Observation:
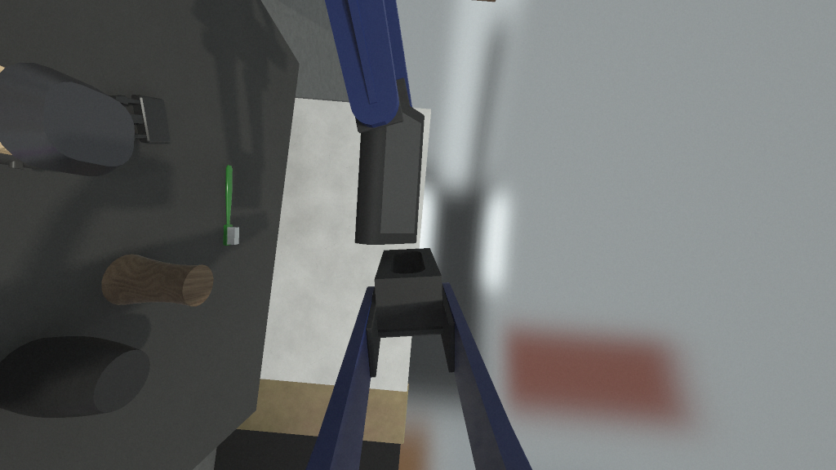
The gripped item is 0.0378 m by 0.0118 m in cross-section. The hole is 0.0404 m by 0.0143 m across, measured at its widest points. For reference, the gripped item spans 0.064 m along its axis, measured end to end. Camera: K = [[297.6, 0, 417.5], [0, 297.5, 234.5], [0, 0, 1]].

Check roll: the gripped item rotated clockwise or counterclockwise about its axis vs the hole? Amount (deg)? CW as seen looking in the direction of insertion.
35.8 deg clockwise
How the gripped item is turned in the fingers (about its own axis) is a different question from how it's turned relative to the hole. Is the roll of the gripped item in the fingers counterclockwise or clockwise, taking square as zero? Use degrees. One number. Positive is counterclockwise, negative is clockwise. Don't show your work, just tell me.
-23.6
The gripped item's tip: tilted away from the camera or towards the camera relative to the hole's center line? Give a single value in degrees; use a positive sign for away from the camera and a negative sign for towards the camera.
-6.6
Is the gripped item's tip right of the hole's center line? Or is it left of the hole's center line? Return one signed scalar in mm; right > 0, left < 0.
-8.5
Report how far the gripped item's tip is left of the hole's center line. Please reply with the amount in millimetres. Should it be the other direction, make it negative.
8.5
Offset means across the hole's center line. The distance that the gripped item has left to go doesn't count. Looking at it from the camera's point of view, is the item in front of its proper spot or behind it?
behind
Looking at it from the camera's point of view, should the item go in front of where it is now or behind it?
front
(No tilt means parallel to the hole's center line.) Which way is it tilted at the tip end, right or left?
left
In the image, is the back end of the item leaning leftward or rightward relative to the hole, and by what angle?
Rightward, 6.4°
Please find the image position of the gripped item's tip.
(388, 242)
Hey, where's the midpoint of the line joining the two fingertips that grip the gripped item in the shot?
(392, 142)
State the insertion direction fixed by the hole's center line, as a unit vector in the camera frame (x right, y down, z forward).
[0.04, 0.99, 0.16]
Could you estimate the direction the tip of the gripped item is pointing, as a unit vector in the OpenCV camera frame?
[-0.06, 1.00, 0.04]
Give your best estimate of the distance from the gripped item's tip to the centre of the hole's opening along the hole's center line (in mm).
7.3
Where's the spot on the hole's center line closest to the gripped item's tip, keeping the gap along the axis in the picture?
(406, 244)
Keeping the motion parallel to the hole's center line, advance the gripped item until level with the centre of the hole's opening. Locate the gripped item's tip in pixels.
(388, 258)
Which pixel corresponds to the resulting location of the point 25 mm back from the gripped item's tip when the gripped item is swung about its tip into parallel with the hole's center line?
(385, 189)
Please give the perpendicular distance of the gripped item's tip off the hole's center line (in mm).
11.2
